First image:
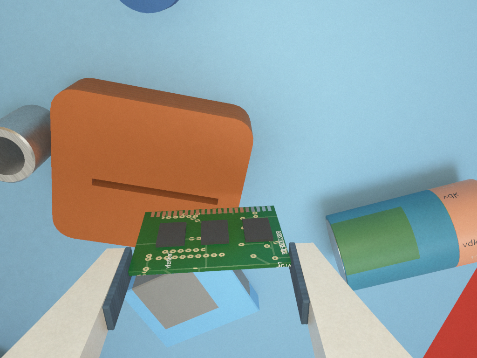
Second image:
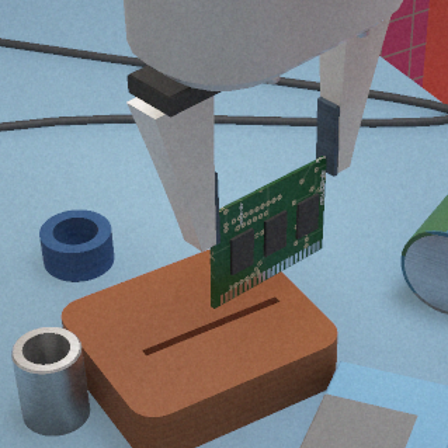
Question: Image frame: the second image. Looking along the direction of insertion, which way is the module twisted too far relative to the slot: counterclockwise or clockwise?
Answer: counterclockwise
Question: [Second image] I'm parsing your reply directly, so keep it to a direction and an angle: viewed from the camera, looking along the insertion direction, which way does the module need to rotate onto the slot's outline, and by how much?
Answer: clockwise 12°
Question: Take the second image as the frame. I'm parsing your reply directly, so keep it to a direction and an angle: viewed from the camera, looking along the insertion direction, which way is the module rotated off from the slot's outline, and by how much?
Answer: counterclockwise 12°
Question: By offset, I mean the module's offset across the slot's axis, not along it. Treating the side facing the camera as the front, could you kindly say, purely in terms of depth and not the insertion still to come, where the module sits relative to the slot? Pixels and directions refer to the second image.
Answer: Behind it
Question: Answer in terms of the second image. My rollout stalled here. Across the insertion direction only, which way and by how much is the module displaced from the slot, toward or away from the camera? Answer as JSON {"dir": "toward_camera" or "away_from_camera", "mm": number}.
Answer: {"dir": "away_from_camera", "mm": 11.7}
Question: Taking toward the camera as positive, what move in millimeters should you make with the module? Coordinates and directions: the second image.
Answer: 11.7 mm
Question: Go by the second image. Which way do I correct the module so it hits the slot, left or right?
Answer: left
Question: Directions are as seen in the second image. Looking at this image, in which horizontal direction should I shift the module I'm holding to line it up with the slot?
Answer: To the left.
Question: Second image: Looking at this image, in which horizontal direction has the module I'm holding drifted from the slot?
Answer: To the right.
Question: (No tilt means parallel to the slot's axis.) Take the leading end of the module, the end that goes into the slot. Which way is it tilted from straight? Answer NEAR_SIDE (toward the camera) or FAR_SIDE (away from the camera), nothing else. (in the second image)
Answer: NEAR_SIDE
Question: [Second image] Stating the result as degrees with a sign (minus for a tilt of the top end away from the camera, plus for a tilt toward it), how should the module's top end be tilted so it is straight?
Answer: +3°
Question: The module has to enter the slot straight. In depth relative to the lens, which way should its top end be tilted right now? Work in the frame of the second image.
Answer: Toward the lens
